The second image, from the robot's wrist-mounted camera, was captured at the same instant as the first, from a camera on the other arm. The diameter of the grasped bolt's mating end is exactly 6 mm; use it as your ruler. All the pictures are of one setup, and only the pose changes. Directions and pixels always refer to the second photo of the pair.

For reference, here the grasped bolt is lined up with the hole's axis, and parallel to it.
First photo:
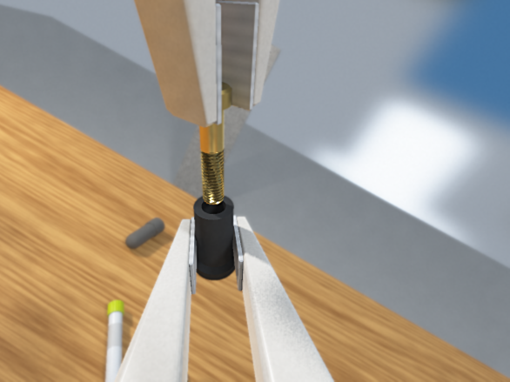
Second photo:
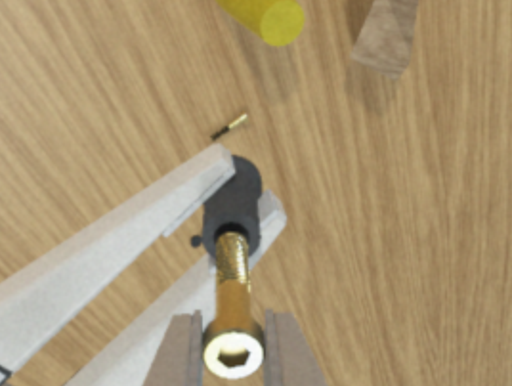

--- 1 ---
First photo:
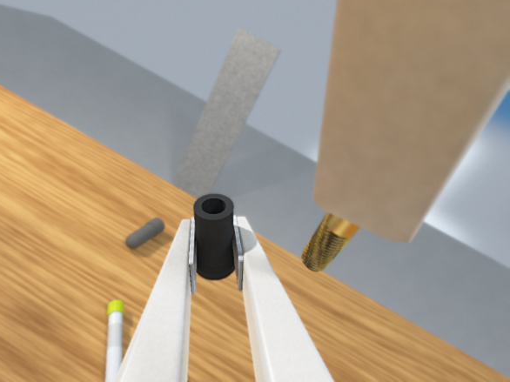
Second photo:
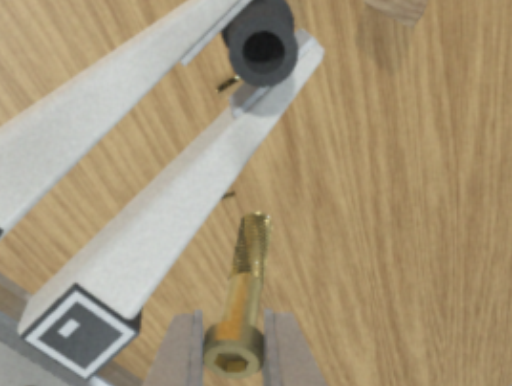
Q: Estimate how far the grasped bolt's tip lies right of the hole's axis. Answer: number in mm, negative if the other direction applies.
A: -5.2
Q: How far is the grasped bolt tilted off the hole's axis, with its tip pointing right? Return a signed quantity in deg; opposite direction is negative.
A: 11.0
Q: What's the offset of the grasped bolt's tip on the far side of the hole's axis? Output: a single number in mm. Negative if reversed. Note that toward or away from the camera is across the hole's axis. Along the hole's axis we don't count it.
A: 30.2
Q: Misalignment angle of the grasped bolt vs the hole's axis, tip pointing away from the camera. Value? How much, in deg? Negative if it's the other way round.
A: -11.3

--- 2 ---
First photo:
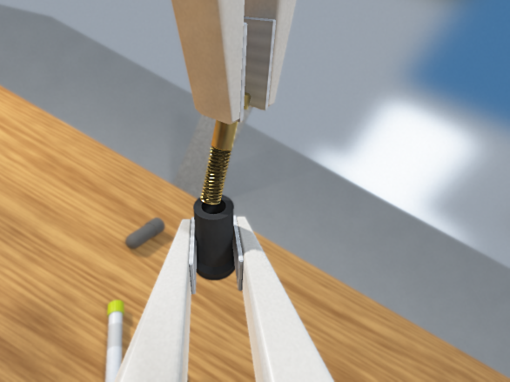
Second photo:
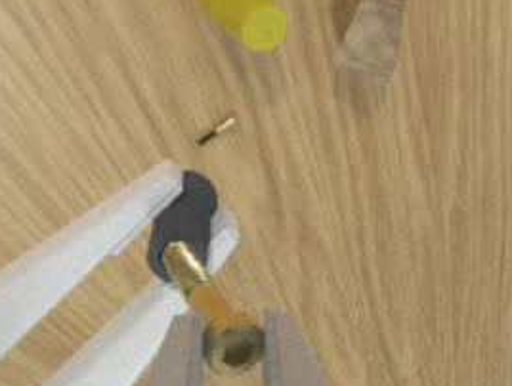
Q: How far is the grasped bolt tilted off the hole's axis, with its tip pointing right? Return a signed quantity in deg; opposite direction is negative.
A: -20.0
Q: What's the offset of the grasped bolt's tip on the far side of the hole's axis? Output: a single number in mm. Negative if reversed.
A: -1.4
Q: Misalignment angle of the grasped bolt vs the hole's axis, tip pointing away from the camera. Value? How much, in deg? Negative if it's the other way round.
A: 5.4

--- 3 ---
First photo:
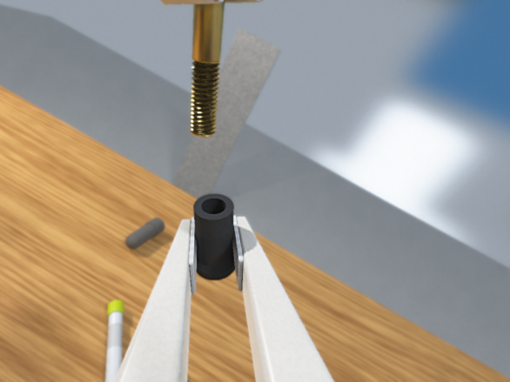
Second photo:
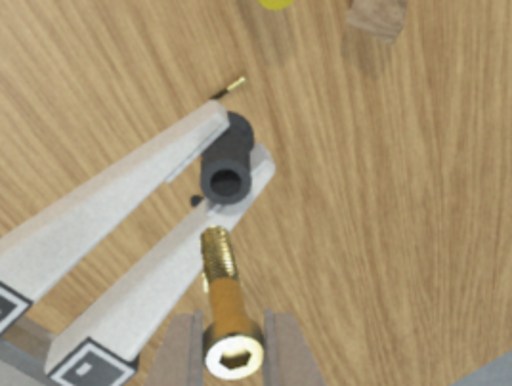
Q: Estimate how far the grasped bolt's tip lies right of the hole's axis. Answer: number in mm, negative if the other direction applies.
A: -2.0
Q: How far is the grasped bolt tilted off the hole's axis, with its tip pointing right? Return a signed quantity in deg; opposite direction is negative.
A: -6.3
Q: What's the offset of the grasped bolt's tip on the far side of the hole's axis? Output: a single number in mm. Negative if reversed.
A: -0.9
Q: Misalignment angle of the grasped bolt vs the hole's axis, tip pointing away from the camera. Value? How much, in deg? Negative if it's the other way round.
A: -0.9
